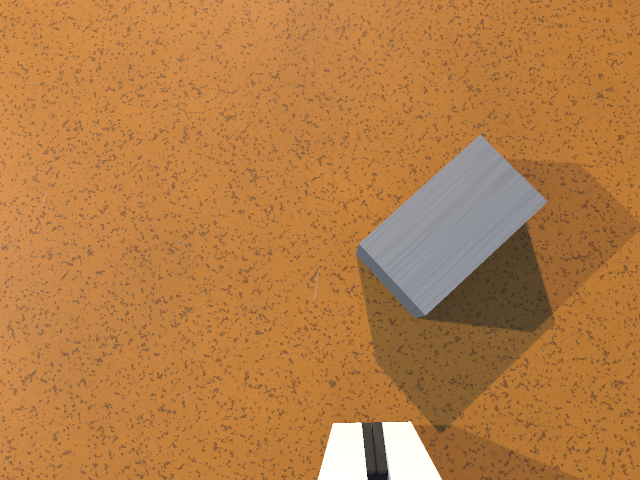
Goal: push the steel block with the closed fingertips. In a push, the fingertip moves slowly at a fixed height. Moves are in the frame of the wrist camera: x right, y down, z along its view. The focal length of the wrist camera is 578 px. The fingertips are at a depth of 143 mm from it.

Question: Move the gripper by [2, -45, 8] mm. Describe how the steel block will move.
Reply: It slides, and turns clockwise by about 20° (seen from above).

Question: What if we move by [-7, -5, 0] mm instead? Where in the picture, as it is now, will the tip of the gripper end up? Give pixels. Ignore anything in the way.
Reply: [344, 406]

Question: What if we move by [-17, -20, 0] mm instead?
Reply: [301, 348]
